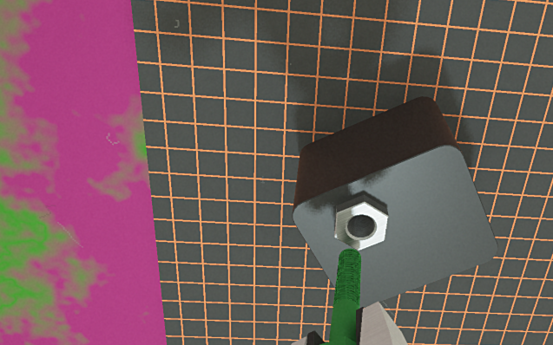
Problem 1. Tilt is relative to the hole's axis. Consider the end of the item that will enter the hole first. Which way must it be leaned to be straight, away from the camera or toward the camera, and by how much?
Toward the camera, 8°
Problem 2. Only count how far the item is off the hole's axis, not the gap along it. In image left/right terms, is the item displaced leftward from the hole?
Yes
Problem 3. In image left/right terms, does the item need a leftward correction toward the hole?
No
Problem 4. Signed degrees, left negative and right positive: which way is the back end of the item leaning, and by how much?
-4°
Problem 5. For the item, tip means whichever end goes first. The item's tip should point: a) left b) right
a
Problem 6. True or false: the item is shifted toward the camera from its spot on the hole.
False
